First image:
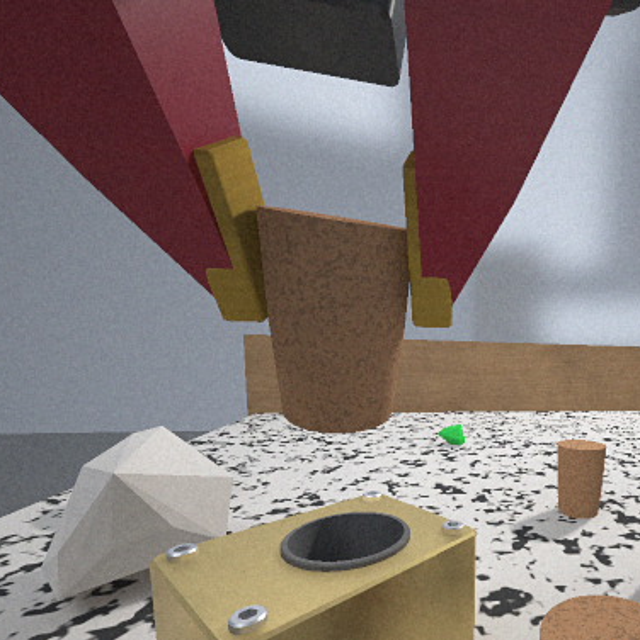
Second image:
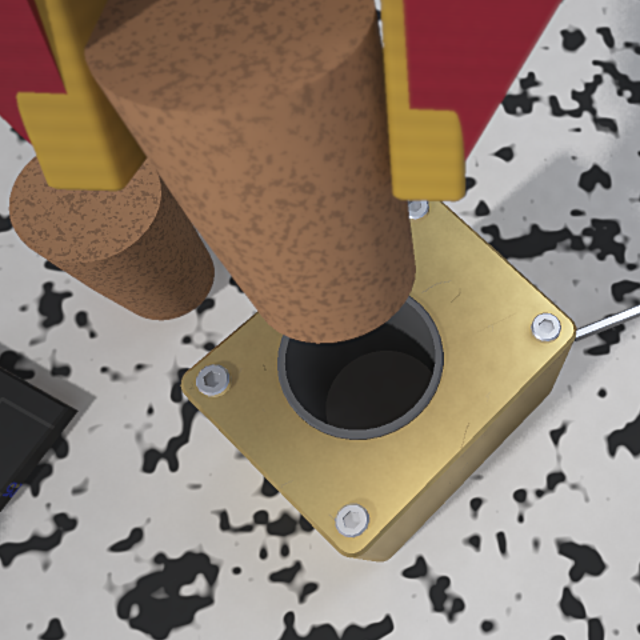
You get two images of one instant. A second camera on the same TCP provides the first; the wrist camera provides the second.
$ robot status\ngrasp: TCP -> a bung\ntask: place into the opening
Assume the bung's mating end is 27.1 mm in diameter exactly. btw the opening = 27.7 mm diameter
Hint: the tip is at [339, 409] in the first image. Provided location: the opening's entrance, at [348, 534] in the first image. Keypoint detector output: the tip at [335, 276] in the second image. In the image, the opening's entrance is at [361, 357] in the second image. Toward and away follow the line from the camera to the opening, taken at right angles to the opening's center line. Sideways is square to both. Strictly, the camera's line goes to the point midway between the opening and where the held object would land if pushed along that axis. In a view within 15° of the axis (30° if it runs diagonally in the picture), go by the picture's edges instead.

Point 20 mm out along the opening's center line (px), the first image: [346, 457]
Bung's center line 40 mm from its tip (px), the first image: [340, 226]
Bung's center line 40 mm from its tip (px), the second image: [238, 31]
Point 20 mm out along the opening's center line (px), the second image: [344, 323]
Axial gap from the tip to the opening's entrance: 32 mm
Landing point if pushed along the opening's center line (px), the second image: [364, 341]
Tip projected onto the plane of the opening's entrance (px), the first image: [343, 539]
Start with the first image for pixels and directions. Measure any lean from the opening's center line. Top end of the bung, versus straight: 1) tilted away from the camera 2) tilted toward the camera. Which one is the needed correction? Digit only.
1
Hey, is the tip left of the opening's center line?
Yes
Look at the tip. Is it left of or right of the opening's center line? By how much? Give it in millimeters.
Left, 1 mm
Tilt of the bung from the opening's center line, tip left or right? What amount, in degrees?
Left, 2°
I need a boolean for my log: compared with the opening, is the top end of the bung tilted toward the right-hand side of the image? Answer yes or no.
yes
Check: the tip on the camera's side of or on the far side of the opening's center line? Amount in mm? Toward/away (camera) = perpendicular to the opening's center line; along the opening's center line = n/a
Camera's side, 3 mm
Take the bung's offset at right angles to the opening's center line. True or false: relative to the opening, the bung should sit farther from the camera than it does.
True
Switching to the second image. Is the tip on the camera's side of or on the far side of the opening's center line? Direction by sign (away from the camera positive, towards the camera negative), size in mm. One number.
3
